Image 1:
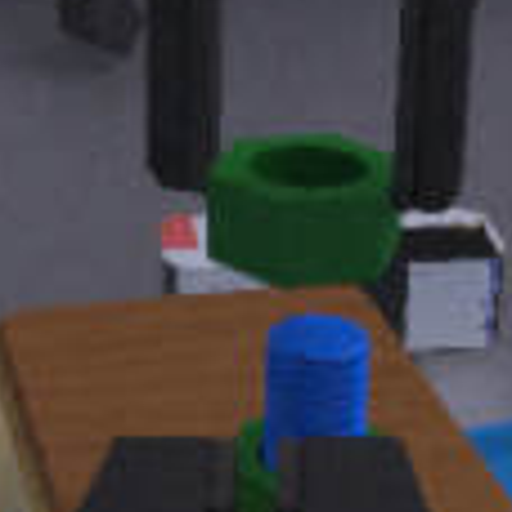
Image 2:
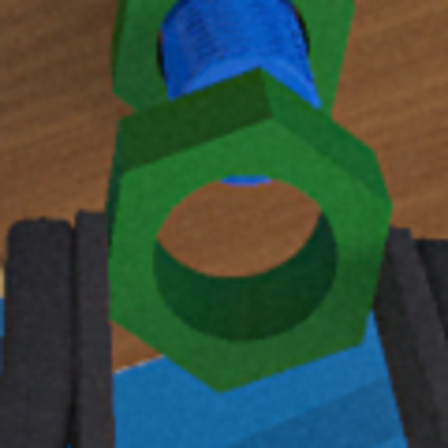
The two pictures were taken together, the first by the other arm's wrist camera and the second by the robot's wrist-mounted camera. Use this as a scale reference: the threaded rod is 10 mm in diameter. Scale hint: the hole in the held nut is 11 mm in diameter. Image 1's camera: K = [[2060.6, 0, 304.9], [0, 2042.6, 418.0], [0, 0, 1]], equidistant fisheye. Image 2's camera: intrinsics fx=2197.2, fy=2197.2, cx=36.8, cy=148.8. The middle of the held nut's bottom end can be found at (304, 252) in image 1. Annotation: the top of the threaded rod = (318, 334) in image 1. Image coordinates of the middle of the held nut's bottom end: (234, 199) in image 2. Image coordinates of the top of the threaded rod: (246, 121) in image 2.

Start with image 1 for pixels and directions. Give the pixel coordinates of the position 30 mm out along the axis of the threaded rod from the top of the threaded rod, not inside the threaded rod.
(329, 31)
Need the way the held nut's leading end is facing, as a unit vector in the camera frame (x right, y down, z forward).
[-0.04, 0.88, 0.47]
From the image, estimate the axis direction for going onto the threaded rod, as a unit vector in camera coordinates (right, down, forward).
[-0.03, 0.88, 0.47]
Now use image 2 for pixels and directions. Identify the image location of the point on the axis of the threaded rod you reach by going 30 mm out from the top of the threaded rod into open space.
(289, 345)
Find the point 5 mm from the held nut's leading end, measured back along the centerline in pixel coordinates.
(240, 234)
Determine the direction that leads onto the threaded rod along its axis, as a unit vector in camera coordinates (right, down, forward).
[0.01, -0.41, 0.91]
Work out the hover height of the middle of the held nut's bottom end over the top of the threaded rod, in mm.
9.0 mm
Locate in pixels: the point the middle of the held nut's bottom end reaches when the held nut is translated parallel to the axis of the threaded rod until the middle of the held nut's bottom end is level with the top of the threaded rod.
(224, 140)
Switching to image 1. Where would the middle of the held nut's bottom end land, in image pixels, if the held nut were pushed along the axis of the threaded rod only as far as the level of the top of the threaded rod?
(301, 340)
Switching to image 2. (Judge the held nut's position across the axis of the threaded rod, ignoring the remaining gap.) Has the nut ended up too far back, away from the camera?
Yes
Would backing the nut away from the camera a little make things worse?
Yes
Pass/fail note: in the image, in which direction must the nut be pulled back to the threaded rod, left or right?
Right
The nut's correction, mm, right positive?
1.7 mm
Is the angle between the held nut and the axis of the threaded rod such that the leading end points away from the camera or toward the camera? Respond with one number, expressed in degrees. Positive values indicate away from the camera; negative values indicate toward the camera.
0
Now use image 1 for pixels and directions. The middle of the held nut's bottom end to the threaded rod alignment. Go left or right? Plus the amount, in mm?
right, 1.5 mm
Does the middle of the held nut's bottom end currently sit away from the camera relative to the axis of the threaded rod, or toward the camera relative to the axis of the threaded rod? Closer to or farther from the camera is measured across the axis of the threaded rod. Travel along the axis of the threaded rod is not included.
toward
